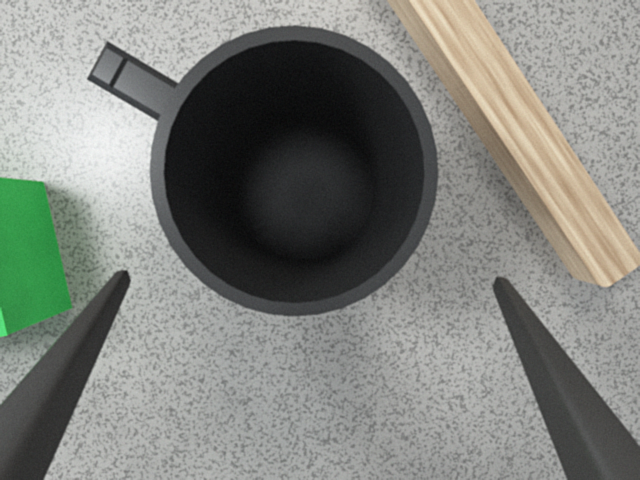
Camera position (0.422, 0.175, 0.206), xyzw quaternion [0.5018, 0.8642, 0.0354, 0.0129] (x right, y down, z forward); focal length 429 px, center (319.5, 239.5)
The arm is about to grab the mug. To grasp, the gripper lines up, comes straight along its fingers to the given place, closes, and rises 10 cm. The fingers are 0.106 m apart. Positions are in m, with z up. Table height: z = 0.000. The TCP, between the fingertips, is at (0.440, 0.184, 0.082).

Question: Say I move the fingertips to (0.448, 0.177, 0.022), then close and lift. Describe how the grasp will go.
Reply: A finger catches its edge, and pushes it aside.

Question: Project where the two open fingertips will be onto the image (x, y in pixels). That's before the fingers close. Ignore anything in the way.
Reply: (167, 261) and (412, 265)

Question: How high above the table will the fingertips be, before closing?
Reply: 0.022 m
